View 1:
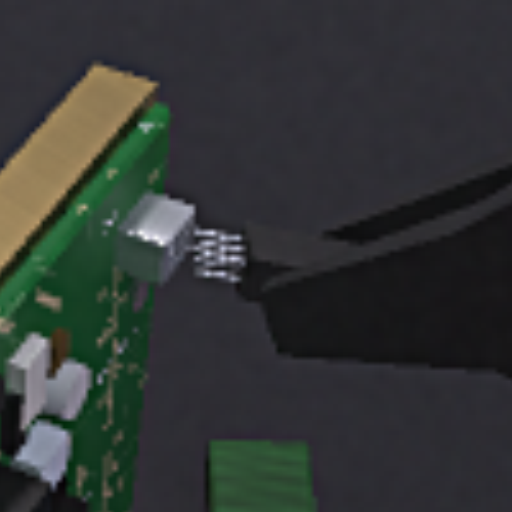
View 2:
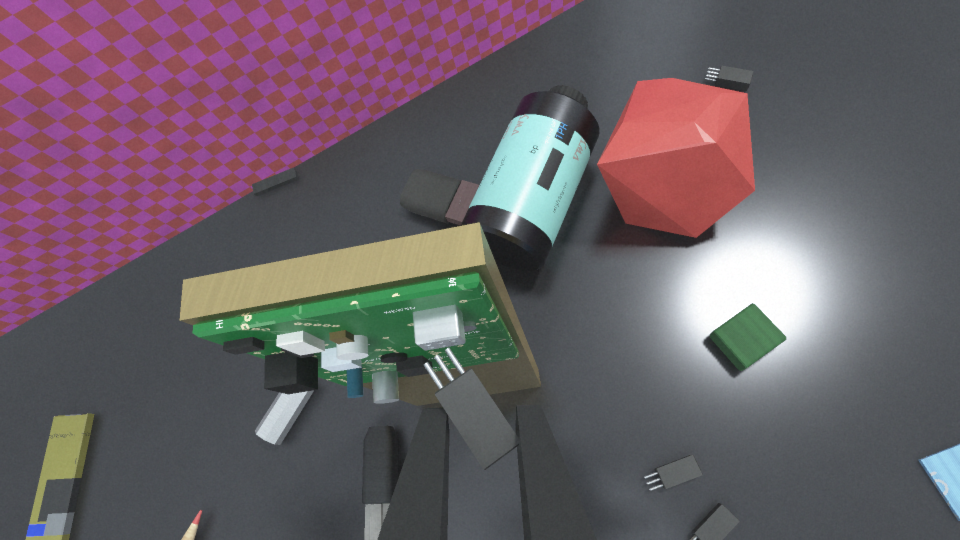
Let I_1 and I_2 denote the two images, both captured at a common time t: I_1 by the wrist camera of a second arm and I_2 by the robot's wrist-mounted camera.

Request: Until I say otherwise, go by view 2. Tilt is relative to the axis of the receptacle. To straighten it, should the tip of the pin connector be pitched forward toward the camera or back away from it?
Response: The tip should be pitched back away from the camera.
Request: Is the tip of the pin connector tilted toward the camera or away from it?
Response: toward
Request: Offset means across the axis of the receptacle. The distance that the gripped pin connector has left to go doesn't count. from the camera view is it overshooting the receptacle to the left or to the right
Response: to the left
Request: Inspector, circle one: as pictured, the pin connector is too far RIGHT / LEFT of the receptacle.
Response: Left
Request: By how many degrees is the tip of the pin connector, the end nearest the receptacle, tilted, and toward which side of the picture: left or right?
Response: 27.7° to the left
